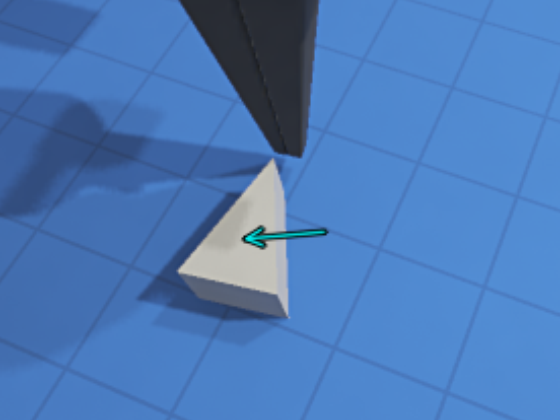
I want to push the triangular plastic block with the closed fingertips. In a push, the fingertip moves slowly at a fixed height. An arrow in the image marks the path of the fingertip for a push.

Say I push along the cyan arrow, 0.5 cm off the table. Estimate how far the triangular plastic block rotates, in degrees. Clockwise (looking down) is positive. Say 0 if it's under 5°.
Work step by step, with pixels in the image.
The push goes from (324, 231) to (246, 238).
In the image, it goes mostly left.
The center of mass is at (251, 253). Projected to the push's height, it's at (255, 262).
The push's line passes above the center of mass.
Pushing left, above the center of mass, turns it counterclockwise.
Answer: -50
